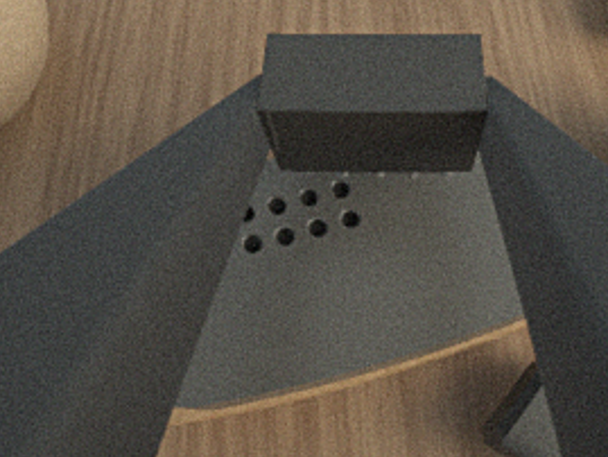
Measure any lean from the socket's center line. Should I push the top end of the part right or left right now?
Right
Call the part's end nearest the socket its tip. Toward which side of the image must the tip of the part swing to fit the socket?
Left
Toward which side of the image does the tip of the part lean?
Right
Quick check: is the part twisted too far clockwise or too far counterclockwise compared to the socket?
clockwise
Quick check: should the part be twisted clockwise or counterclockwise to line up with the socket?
counterclockwise
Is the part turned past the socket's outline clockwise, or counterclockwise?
clockwise
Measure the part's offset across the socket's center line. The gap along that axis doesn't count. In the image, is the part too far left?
No
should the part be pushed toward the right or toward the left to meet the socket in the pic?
toward the left
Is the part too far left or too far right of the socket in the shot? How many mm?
Right, 24.4 mm
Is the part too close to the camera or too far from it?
Too far
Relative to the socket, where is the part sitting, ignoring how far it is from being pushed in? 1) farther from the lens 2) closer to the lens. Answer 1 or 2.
1
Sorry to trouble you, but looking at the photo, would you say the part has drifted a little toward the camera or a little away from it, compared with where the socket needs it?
away
